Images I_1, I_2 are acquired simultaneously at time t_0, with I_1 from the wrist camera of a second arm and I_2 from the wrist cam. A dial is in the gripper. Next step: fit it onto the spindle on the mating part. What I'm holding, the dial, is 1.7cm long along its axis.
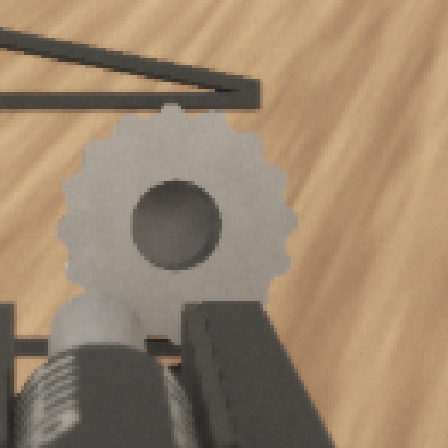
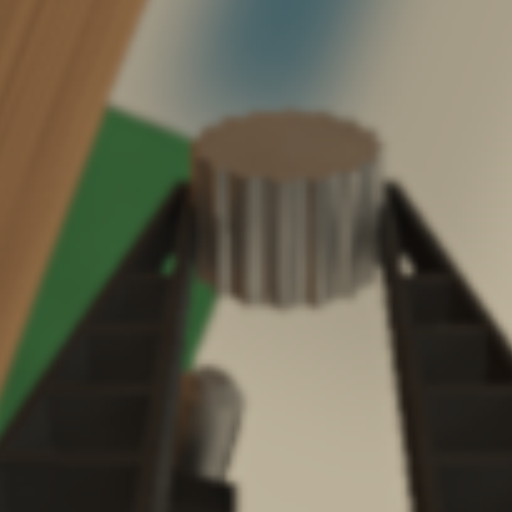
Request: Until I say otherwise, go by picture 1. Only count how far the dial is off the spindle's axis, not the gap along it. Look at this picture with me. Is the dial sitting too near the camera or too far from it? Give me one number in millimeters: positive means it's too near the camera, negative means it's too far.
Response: +5.0 mm
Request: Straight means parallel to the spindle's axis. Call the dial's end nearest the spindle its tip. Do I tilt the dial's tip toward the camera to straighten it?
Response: No.
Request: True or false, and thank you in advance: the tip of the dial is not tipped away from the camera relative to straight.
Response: True
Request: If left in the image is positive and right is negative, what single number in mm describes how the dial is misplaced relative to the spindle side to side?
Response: -9.0 mm
